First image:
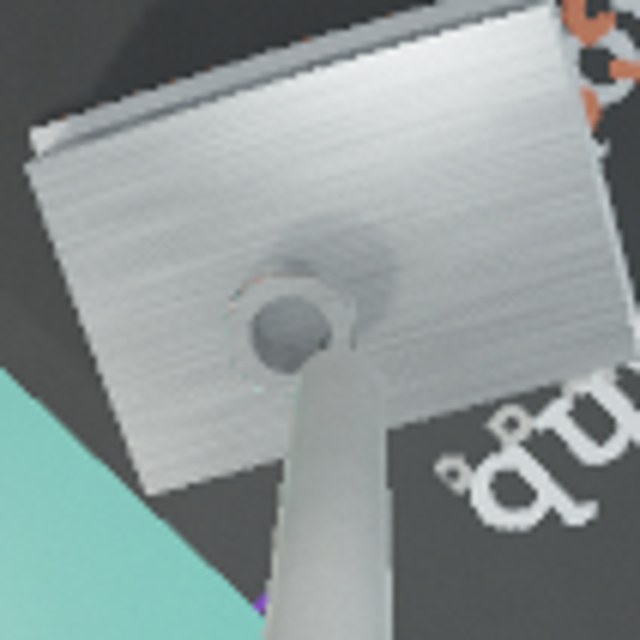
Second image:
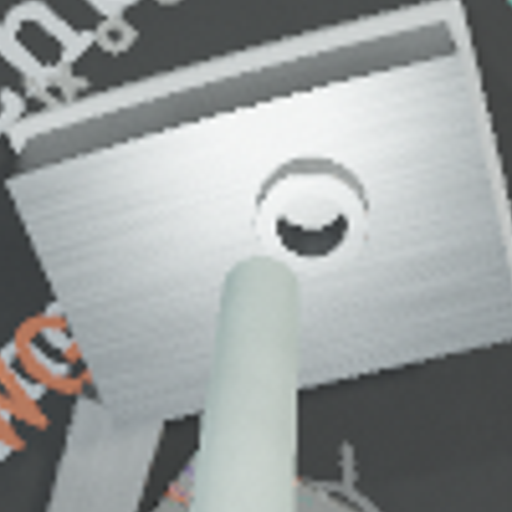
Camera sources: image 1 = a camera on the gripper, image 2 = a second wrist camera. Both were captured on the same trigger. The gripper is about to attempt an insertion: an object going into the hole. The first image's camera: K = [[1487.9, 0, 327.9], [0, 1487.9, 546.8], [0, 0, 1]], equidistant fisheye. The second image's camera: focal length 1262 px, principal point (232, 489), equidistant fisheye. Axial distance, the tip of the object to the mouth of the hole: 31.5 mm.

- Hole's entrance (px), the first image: (290, 335)
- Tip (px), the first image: (339, 390)
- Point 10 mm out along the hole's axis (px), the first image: (287, 350)
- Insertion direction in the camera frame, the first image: [0.03, -0.41, 0.91]
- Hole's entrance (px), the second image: (312, 226)
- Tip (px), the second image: (261, 291)
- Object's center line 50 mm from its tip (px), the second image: (248, 431)
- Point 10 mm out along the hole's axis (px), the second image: (312, 246)
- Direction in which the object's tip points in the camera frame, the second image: [0.06, -0.58, 0.81]
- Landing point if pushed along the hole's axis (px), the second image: (265, 222)
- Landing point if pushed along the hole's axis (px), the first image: (343, 339)
